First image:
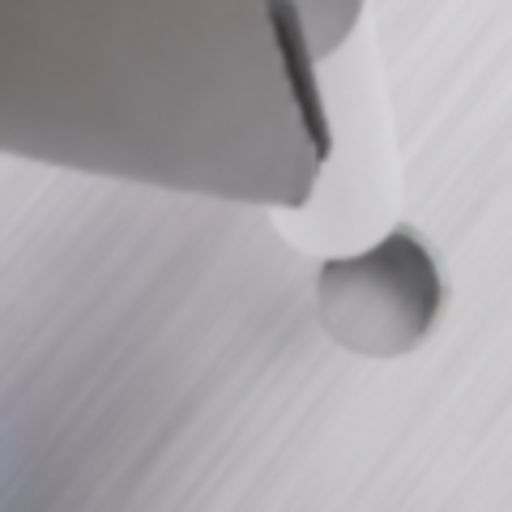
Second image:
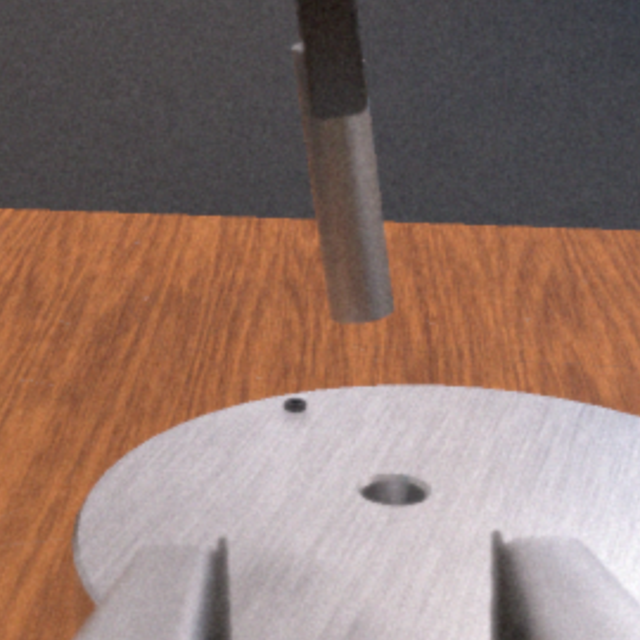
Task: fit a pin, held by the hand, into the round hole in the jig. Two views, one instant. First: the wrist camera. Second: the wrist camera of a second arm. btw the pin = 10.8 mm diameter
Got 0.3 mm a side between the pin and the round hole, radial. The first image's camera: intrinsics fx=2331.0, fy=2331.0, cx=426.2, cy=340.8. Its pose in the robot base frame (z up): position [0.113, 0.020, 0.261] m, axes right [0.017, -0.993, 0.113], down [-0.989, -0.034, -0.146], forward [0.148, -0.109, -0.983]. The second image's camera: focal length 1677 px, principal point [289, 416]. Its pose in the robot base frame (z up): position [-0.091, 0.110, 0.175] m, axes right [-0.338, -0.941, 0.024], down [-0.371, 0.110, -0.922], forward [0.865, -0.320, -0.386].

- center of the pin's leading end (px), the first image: [334, 191]
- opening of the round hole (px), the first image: [380, 287]
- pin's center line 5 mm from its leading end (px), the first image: [329, 173]
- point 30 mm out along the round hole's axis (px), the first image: [416, 223]
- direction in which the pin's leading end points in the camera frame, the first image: [0.04, 0.21, 0.98]
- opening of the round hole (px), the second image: [394, 489]
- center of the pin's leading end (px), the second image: [362, 312]
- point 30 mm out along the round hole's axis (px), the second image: [402, 325]
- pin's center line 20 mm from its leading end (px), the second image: [346, 195]
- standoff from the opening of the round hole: 32.4 mm
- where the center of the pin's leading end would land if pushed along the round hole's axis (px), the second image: [354, 489]
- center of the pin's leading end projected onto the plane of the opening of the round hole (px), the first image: [308, 265]

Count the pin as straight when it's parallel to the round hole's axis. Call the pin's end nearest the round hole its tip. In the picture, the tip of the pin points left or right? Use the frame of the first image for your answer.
right

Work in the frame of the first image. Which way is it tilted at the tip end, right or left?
right

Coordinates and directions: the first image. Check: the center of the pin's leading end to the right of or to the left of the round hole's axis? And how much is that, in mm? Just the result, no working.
6.6 mm left

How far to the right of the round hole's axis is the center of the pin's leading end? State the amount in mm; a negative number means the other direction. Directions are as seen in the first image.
-6.6

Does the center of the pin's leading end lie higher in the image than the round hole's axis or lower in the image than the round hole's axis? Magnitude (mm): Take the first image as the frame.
1.9 mm higher

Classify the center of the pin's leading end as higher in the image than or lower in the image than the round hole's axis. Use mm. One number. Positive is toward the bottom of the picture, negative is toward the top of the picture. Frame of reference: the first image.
-1.9
